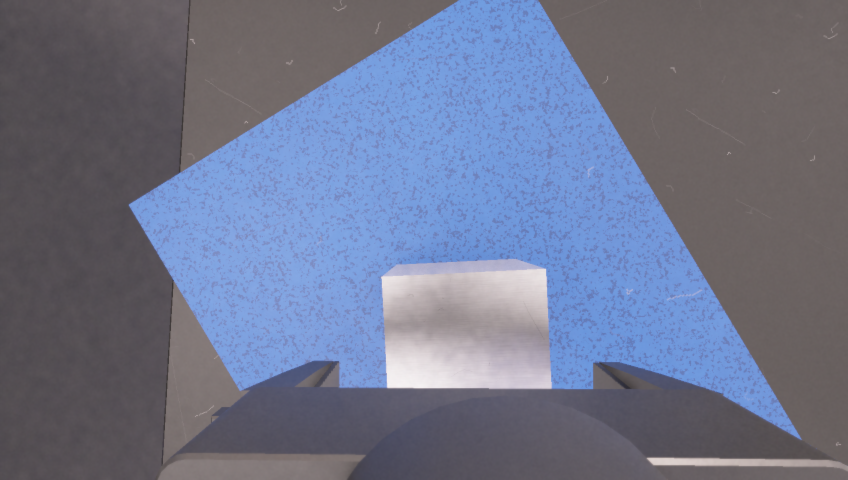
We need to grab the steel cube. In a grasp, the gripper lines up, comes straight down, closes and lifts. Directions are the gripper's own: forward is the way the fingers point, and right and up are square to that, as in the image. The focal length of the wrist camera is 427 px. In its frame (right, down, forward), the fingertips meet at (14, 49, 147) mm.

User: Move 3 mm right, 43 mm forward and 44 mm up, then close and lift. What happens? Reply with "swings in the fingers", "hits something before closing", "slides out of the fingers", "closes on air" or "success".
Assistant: slides out of the fingers

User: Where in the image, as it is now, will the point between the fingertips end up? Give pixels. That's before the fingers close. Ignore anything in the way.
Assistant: (464, 249)
